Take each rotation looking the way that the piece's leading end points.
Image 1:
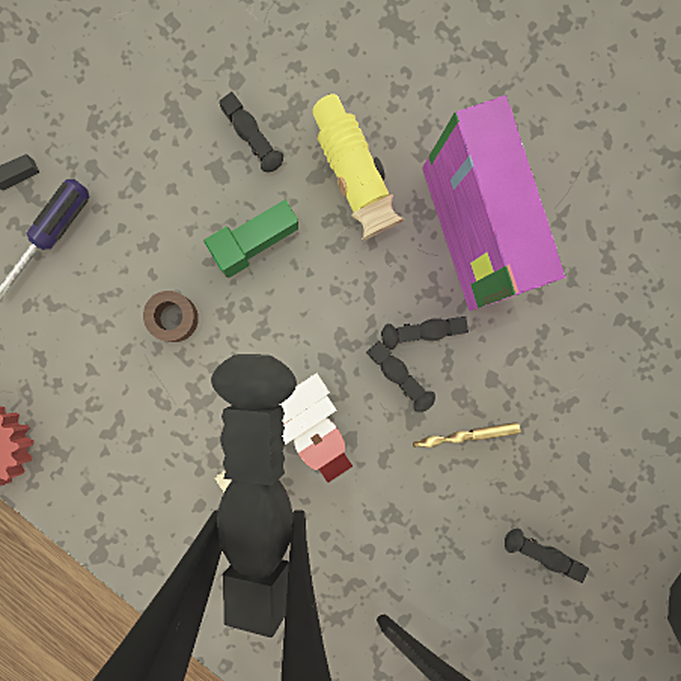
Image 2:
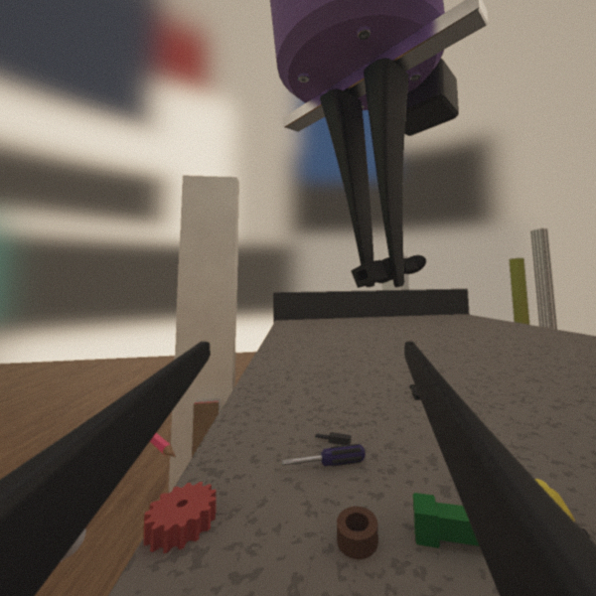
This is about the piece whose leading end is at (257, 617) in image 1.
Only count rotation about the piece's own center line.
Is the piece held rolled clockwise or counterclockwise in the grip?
Clockwise
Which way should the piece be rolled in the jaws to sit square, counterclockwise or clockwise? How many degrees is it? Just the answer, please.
20° counterclockwise
